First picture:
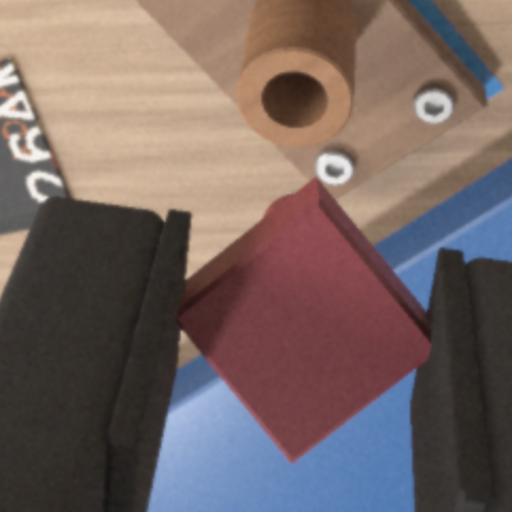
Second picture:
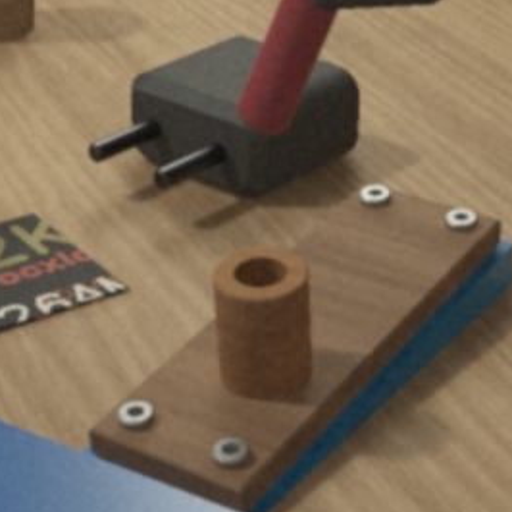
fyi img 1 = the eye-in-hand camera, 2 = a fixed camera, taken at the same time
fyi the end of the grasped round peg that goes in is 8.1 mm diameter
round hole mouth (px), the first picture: (294,100)
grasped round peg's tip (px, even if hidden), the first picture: (297,227)
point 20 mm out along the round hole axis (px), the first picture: (283,192)
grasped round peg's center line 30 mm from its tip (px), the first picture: (303,312)
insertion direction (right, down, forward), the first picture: [0.15, -0.46, 0.88]
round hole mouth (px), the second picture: (260,272)
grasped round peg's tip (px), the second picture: (259,122)
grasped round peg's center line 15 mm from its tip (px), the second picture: (298,31)
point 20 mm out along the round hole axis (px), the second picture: (254,159)
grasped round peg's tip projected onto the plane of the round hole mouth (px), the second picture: (267,278)
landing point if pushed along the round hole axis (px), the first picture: (310,96)

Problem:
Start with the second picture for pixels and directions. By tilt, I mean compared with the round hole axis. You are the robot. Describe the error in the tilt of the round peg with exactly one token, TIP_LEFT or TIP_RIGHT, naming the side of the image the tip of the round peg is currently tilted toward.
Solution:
TIP_LEFT

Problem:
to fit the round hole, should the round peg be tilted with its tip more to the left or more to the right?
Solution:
right

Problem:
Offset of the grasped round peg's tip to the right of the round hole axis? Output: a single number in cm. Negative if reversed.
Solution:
0.11

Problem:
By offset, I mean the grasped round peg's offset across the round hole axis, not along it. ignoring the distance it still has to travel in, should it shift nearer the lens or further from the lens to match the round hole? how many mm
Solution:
further from the lens, 1.8 mm

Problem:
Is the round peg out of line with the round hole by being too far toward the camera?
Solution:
Yes

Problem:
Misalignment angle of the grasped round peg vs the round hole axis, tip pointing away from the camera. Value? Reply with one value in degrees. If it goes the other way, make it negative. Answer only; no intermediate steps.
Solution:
-2.3

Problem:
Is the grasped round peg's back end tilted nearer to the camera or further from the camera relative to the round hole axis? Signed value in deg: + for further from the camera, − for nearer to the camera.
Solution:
2.3

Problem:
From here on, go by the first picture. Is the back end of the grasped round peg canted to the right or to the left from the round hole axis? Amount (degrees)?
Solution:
right, 2.2 degrees
